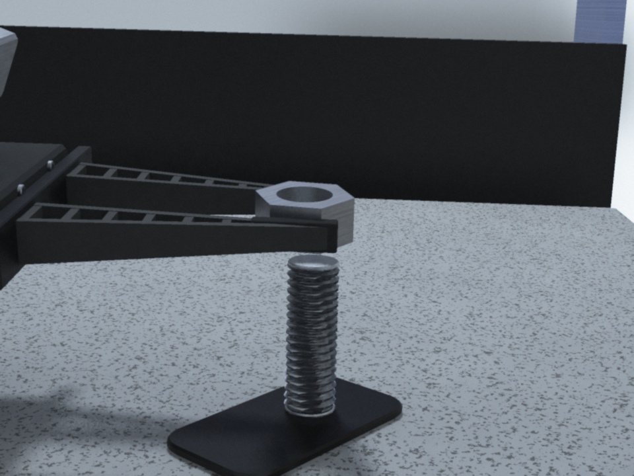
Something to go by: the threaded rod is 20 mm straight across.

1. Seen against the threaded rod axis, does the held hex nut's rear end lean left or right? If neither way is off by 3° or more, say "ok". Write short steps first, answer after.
Lower end at (303, 238)
10 mm back along its center line: (304, 212)
If it were straight, that would be at (304, 211)
The difference has a component of 0.1 px left
At about 2.72 px/mm, that's 0.1 / 2.72 = 0.0 mm
Its rear end leans asin(0.0 / 10) = 0° that way
=> ok

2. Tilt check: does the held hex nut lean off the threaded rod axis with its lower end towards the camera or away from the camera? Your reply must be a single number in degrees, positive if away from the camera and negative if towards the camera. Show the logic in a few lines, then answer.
Lower end at (303, 238)
10 mm back along its center line: (304, 212)
If it were straight, that would be at (304, 211)
The difference has a component of 0.5 px towards the camera
At about 0.56 px/mm, that's 0.5 / 0.56 = 0.9 mm
Its rear end leans asin(0.9 / 10) = 5° that way, so its lower end points away from the camera
=> +5

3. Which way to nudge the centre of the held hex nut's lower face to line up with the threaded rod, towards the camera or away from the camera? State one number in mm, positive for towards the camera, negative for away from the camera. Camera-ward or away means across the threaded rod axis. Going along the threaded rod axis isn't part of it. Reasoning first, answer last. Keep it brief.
Lower end at (303, 238), threaded rod at (313, 260)
Gap along the axis ≈ 8.0 mm
Pushed straight on, it lands at (303, 259)
Its miss has a component of 1.0 px away from the camera
Scale that way ≈ 0.68 px/mm
Offset = 1.0 / 0.68 = 1.5 mm
=> +1.5

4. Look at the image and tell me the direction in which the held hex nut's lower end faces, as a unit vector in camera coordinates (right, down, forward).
[-0.02, 0.95, 0.32]

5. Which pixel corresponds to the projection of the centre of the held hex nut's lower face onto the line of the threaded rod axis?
(314, 239)
